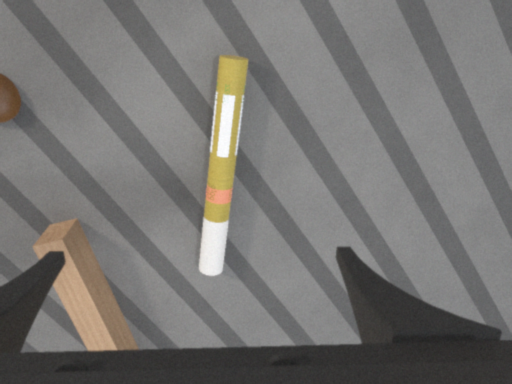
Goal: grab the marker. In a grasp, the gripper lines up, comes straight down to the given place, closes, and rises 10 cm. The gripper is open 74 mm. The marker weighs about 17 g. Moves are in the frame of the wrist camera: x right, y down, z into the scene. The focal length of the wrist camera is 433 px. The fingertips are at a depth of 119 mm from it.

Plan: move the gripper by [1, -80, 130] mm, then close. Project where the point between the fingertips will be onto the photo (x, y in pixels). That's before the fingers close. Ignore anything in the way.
[231, 83]

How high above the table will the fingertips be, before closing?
4 mm

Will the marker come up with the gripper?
Yes
